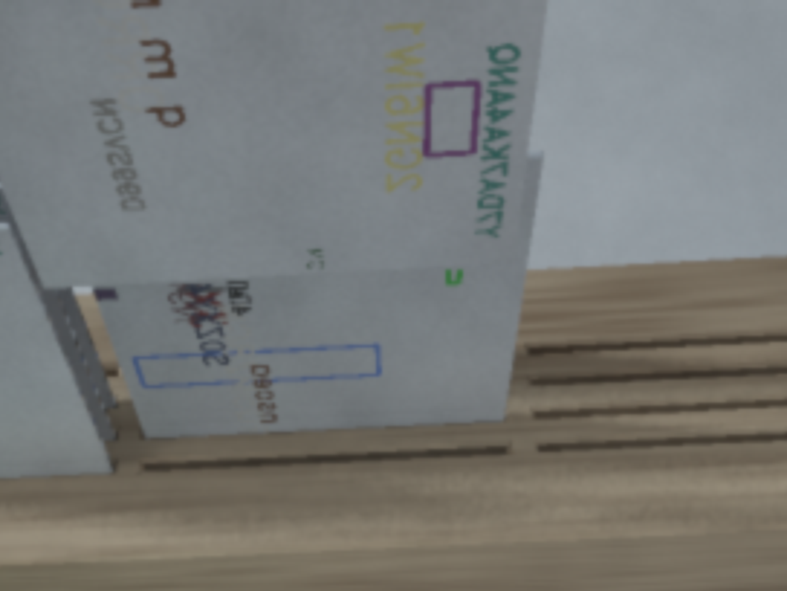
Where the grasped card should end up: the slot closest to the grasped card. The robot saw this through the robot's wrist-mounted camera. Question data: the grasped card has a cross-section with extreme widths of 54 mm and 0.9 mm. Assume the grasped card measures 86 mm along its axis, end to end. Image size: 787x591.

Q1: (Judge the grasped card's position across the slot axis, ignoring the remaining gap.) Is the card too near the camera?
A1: Yes

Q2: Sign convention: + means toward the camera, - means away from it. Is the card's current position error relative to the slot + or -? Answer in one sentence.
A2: The error is +.

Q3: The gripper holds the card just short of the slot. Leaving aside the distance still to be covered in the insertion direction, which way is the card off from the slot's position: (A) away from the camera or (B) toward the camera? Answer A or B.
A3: B

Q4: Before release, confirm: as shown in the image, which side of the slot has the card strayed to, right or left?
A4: Left

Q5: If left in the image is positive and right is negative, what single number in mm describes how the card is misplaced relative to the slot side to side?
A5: +3.2 mm
